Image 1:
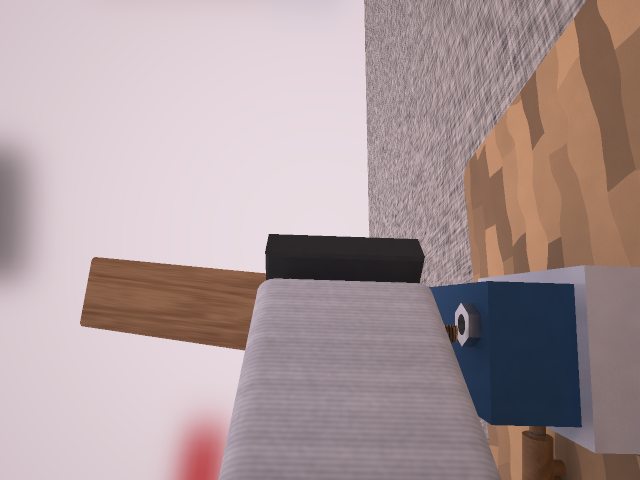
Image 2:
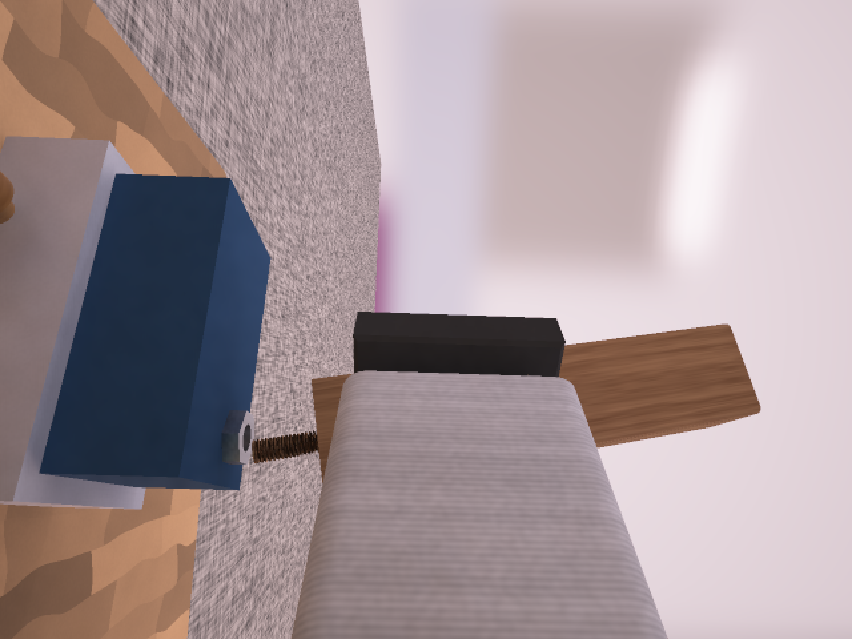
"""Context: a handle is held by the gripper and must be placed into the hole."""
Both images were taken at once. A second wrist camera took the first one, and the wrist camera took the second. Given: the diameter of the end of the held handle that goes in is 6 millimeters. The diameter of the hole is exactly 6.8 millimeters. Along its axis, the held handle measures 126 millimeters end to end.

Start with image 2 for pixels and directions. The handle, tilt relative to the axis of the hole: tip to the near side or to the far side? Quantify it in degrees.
near side, 6 degrees
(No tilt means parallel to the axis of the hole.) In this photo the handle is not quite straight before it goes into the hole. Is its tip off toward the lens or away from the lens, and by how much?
Toward the lens, 6°
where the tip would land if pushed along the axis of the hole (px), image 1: [465, 334]
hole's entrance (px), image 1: [461, 324]
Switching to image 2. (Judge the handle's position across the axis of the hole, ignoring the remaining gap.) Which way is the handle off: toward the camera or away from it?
Toward the camera, 3 mm.
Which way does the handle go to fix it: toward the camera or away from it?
Away from the camera, 3 mm.
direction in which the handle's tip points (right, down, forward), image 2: [-0.98, 0.13, -0.16]
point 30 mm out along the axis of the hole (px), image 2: [367, 441]
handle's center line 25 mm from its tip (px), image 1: [378, 324]
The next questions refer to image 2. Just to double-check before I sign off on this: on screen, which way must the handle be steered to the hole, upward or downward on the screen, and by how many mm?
Upward, 3 mm
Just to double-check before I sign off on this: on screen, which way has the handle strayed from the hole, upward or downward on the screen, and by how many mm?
Downward, 3 mm
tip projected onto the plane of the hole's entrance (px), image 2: [241, 451]
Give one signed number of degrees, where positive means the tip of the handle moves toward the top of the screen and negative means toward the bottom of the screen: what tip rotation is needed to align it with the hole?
11
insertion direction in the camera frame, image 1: [1.00, 0.03, 0.02]
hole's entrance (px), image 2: [246, 437]
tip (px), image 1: [456, 334]
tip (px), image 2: [253, 451]
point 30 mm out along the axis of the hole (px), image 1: [370, 321]
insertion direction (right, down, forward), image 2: [-1.00, -0.03, -0.02]
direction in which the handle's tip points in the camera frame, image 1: [0.98, 0.08, -0.19]
